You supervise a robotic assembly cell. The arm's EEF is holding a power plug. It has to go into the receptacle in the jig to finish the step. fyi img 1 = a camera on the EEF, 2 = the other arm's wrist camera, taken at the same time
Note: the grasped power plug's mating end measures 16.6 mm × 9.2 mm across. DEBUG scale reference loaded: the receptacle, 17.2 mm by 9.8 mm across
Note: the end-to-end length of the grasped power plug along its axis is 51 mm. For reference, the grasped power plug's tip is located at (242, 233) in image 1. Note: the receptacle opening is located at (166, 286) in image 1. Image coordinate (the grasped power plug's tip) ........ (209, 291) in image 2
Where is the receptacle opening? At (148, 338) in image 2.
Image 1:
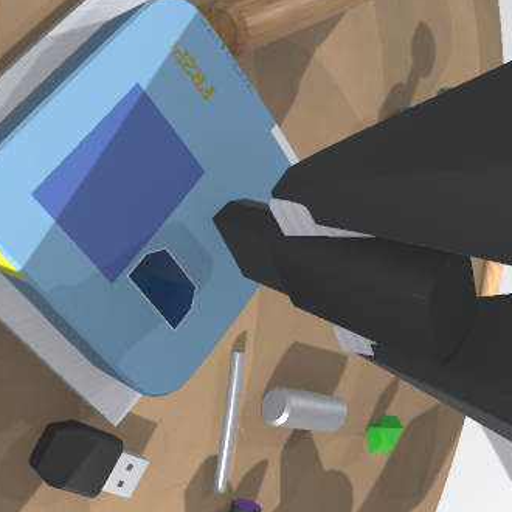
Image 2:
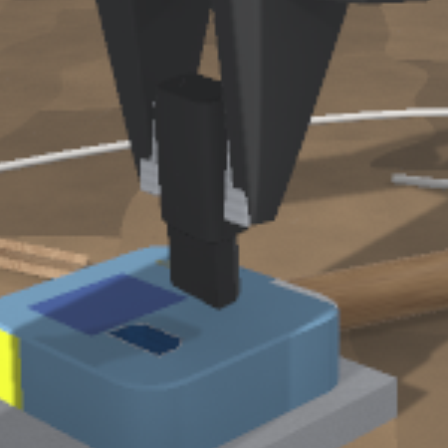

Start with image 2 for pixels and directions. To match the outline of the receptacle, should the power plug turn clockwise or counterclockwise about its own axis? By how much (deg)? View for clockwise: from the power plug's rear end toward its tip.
4 degrees counterclockwise

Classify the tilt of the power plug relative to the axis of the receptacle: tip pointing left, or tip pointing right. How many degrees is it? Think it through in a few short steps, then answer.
Tip at (209, 291)
50 mm back along its center line: (198, 93)
If it were straight, that would be at (205, 84)
The difference has a component of 8.5 px left
At about 4.45 px/mm, that's 8.5 / 4.45 = 1.9 mm
Its rear end leans asin(1.9 / 50) = 2° that way, so its tip points right
Answer: 2 degrees right

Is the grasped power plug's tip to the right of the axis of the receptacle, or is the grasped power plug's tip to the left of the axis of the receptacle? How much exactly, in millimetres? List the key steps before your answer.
Tip at (209, 291), receptacle at (148, 338)
Gap along the axis ≈ 7.0 mm
Pushed straight in, it lands at (209, 318)
Its miss has a component of 61.5 px right
Scale that way ≈ 4.3 px/mm
Offset = 61.5 / 4.3 = 14.3 mm
Answer: 14.3 mm right

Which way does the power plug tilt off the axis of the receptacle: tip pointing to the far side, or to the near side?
Far side

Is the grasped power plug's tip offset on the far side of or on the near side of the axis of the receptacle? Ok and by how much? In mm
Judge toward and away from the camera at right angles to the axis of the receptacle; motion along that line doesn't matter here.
10.9 mm to the far side

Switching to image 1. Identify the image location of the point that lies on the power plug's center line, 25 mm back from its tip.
(330, 263)

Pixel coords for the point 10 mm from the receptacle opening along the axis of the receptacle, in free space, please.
(196, 293)

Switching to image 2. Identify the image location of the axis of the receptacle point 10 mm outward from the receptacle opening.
(147, 297)

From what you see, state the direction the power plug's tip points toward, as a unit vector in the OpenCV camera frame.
[0.08, 0.94, 0.33]

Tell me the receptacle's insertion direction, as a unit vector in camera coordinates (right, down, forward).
[0.03, 0.98, 0.21]

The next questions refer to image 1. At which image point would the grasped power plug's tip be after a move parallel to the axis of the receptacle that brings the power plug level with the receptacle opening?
(220, 231)

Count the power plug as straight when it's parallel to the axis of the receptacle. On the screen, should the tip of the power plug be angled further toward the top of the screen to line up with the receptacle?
No
